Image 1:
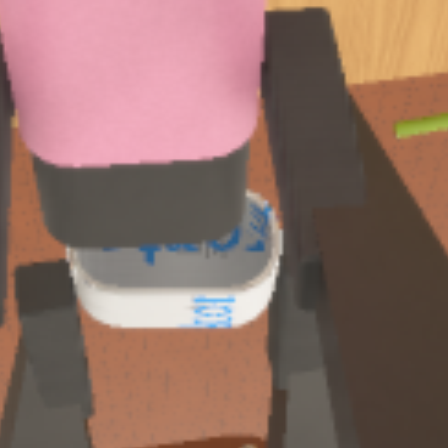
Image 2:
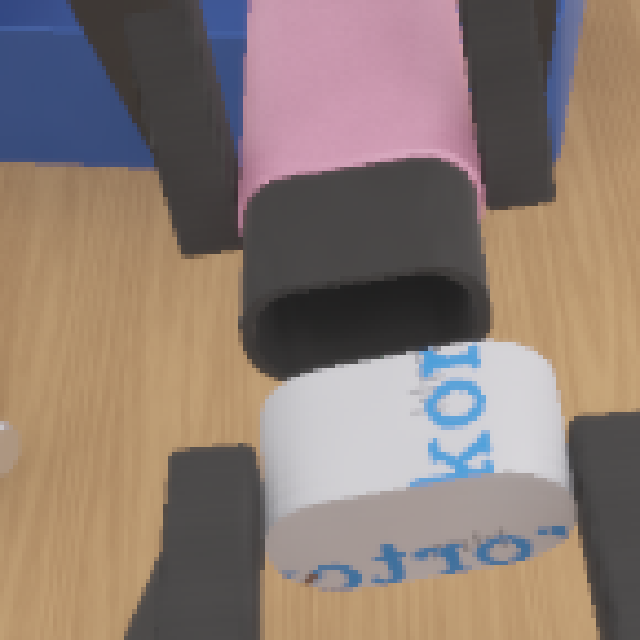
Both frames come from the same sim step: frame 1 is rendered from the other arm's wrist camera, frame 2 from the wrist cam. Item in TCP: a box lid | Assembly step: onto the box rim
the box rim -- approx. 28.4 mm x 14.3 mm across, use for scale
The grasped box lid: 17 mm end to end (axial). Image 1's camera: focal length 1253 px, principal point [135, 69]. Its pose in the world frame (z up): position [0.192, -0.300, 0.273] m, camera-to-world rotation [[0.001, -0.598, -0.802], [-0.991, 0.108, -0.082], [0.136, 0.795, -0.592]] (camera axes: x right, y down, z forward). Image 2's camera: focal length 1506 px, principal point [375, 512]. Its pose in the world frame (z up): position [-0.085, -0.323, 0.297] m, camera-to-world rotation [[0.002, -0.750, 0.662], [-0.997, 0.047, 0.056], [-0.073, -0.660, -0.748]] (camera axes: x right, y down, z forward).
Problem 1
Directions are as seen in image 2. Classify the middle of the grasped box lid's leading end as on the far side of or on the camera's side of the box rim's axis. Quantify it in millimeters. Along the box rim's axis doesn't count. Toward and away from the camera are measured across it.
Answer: 1 mm to the far side

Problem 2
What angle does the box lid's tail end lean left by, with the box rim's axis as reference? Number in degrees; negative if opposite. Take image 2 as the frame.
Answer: -1.3

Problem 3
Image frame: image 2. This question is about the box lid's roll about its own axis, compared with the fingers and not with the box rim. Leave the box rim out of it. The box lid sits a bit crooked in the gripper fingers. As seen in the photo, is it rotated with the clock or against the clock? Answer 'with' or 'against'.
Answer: against

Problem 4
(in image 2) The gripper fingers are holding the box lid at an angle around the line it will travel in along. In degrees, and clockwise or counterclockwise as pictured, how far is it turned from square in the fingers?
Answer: 8.6 degrees, counterclockwise

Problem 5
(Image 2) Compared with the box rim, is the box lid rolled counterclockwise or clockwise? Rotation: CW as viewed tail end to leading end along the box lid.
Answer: counterclockwise

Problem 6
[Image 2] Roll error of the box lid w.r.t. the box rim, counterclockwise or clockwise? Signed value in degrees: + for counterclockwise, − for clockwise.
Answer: 3.8

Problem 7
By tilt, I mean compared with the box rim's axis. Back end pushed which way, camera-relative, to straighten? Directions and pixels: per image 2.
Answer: Toward the camera.

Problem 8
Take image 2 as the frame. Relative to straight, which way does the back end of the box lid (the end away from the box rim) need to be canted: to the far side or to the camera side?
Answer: Camera side
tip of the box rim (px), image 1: [143, 201]
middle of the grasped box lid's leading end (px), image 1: [173, 238]
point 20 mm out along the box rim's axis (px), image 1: [147, 271]
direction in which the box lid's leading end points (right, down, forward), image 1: [-0.03, -0.46, -0.88]
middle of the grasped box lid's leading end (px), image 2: [408, 404]
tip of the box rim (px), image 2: [365, 327]
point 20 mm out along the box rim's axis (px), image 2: [370, 451]
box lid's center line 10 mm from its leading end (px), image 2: [415, 481]
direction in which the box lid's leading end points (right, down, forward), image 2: [-0.06, -0.84, 0.54]
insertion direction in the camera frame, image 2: [-0.03, -0.73, 0.68]
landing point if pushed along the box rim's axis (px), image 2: [403, 329]
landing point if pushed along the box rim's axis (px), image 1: [172, 193]
